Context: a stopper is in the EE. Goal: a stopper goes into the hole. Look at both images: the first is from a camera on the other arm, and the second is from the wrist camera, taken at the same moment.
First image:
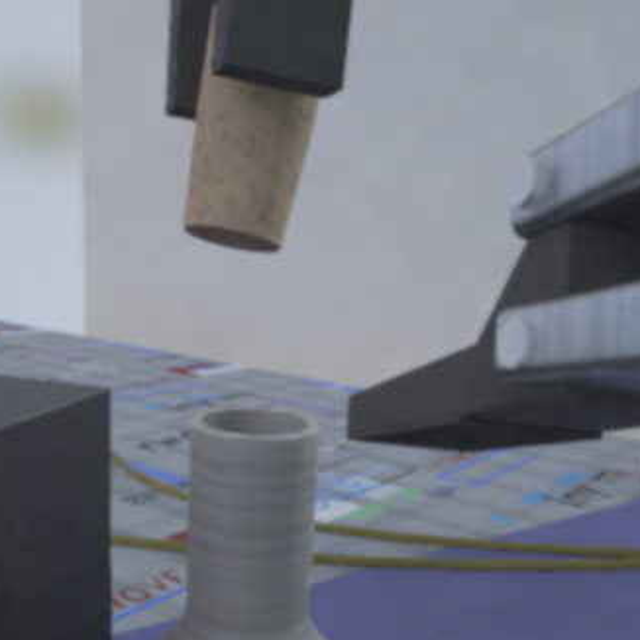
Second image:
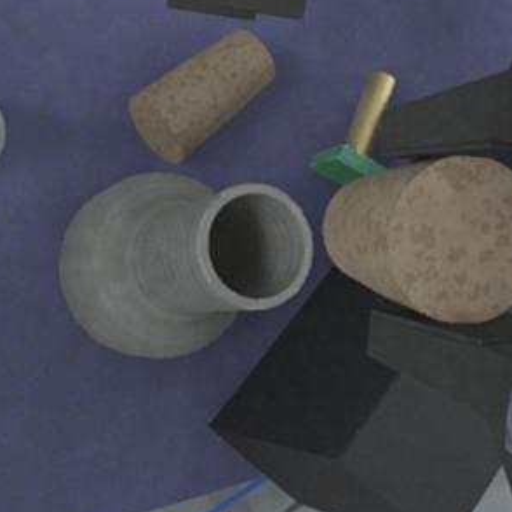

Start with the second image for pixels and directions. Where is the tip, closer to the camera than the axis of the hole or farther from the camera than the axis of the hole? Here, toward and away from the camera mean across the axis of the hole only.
Farther
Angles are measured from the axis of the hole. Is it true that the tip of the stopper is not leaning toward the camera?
Yes
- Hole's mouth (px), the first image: [255, 421]
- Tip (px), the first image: [232, 239]
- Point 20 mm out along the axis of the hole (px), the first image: [260, 310]
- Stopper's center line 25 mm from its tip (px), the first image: [260, 90]
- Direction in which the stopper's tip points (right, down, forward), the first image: [-0.19, 0.98, 0.07]
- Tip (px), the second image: [374, 228]
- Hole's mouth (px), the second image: [257, 245]
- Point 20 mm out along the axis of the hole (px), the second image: [306, 235]
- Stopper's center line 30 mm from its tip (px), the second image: [449, 237]
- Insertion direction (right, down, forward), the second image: [-0.44, 0.18, 0.88]
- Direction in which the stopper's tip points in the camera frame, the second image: [-0.23, 0.04, 0.97]
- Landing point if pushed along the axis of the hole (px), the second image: [285, 246]
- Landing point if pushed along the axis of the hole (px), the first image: [225, 423]
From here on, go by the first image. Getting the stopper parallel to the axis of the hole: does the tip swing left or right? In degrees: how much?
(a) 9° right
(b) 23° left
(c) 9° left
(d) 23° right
a
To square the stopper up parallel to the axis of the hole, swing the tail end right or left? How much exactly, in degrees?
Left, 9°
